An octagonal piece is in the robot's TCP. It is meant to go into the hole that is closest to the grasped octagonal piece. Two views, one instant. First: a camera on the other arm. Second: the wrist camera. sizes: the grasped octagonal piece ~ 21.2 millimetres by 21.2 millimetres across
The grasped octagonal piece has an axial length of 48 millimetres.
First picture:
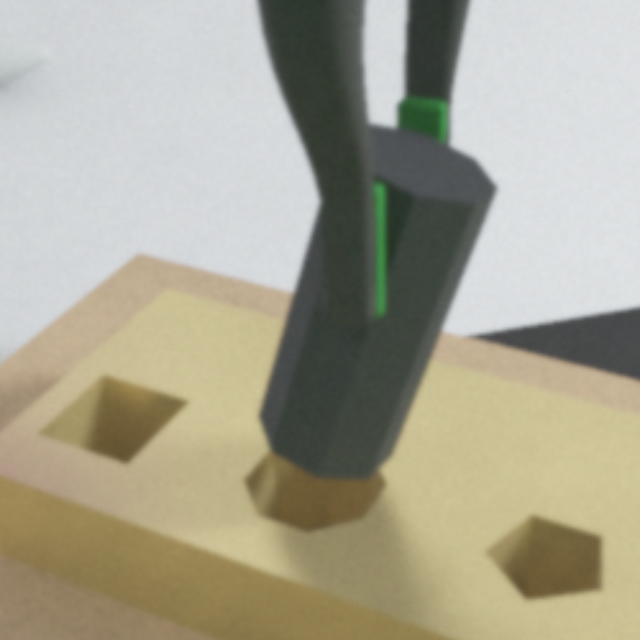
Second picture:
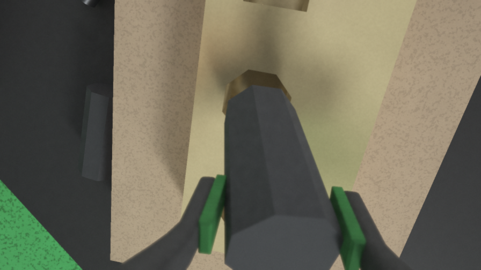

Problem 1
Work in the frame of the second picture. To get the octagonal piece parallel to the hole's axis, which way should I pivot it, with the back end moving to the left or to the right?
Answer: left

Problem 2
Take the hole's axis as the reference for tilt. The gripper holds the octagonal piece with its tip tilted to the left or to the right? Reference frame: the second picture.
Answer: The tip is tilted to the left.

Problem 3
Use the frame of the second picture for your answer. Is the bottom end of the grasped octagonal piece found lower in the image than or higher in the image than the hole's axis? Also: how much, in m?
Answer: 0.002 m lower

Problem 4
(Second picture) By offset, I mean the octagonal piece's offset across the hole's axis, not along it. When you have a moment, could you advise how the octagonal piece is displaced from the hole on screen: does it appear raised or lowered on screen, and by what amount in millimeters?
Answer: Lowered, 2 mm

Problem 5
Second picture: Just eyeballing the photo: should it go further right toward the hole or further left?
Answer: It should go further left.

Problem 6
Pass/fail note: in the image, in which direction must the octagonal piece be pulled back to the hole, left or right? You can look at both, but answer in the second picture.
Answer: Left

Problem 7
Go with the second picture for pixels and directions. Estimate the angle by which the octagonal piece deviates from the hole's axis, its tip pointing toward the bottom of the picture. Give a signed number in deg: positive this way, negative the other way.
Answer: -16.3

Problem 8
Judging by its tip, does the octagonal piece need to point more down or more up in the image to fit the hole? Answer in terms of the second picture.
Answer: down
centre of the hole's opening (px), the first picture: (315, 482)
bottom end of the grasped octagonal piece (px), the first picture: (325, 436)
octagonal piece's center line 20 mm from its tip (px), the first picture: (360, 333)
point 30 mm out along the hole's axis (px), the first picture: (304, 330)
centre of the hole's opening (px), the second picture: (256, 104)
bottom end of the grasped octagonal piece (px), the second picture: (259, 116)
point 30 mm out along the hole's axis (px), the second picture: (249, 132)
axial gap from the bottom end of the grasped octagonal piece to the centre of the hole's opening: 0.009 m
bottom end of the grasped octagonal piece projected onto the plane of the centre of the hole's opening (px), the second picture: (260, 109)
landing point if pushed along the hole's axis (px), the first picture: (328, 478)

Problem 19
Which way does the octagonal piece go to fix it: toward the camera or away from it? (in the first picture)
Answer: Toward the camera, 1 mm.

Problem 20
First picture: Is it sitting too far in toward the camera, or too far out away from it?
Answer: Too far out away from it
